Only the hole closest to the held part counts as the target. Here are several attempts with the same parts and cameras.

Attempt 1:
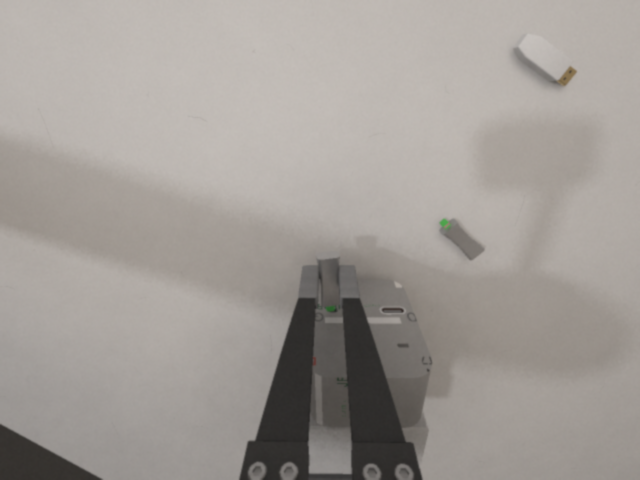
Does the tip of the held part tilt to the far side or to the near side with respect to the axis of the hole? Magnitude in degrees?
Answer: Near side, 3.5 deg
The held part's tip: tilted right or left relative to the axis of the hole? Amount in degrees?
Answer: Right, 2.1 deg
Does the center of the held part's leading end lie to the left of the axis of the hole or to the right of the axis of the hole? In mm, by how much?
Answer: Left, 1 mm
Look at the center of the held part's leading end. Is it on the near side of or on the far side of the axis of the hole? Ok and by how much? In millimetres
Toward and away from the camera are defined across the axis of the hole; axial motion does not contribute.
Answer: Near side, 3 mm
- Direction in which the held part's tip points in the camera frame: [0.05, 0.92, 0.39]

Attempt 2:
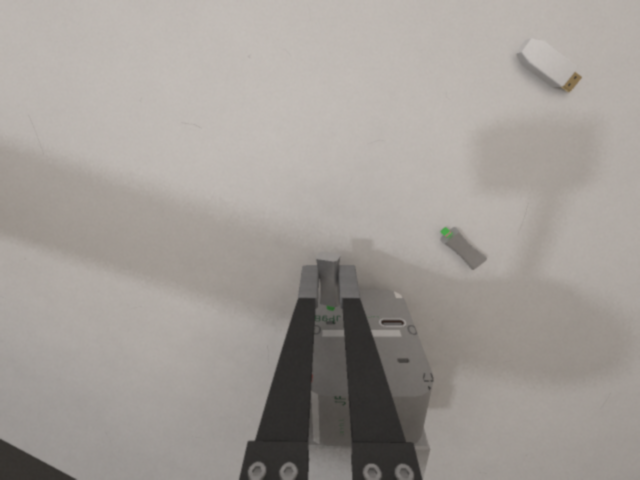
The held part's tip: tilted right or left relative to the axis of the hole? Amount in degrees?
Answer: Right, 2.1 deg
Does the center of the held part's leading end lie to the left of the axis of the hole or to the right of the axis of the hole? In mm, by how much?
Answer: 0 mm
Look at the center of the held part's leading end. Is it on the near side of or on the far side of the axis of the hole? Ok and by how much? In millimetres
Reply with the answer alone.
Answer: Far side, 6 mm
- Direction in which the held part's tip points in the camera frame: [0.06, 0.90, 0.44]

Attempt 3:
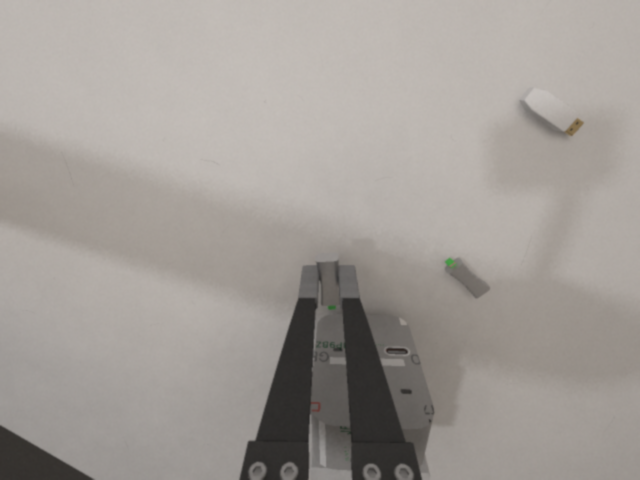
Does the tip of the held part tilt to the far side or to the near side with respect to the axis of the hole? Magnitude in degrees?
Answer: Far side, 2.4 deg
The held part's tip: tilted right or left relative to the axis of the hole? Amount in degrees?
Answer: Right, 4.1 deg
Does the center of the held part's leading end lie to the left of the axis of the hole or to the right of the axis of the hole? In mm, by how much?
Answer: Left, 4 mm
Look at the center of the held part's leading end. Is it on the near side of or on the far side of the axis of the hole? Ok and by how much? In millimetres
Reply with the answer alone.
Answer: Far side, 6 mm
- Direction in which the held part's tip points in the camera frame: [0.09, 0.88, 0.47]

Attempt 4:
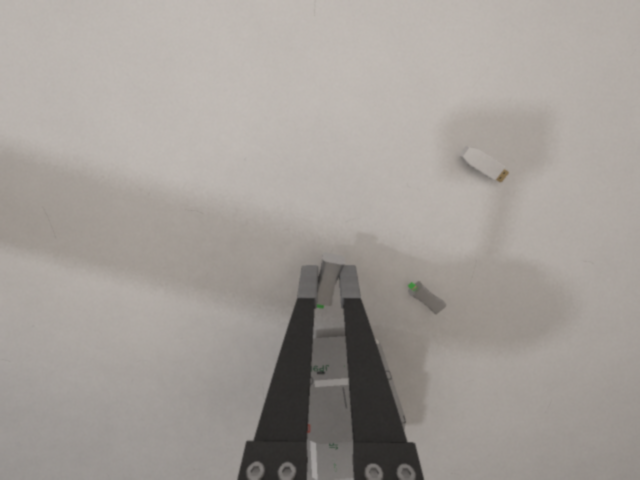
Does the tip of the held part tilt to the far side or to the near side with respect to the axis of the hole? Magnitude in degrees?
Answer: Far side, 5.0 deg
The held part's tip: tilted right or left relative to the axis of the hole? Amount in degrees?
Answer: Left, 13.2 deg
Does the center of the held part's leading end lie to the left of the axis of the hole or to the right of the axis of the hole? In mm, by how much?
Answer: 0 mm
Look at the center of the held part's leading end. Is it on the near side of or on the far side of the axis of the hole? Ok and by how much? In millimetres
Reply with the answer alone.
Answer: Near side, 3 mm
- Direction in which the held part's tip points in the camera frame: [-0.21, 0.84, 0.50]

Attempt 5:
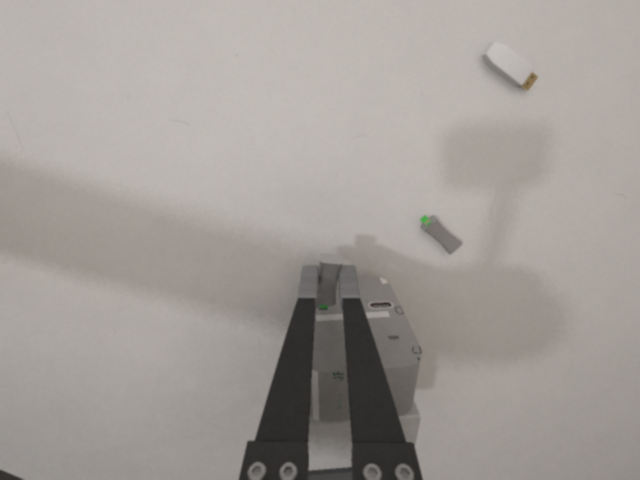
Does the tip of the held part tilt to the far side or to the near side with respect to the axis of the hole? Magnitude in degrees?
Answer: Far side, 6.3 deg
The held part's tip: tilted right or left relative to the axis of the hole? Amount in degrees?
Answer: Left, 7.0 deg
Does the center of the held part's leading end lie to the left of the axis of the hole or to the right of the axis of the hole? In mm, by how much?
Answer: 0 mm
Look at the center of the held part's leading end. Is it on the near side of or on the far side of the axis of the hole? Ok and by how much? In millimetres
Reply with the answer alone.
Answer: Near side, 3 mm
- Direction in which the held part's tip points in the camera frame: [-0.10, 0.84, 0.53]

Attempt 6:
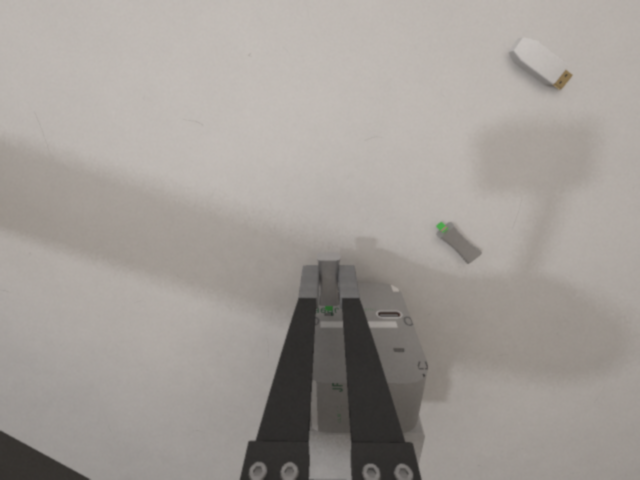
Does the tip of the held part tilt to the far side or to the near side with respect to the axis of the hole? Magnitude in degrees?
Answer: 0.0 deg
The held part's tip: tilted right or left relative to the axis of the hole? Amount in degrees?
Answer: 0.0 deg
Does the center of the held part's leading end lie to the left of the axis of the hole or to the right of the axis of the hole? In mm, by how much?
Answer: 0 mm
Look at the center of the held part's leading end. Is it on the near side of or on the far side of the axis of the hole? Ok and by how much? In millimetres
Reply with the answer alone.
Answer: 0 mm
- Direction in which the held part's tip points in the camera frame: [0.02, 0.90, 0.44]
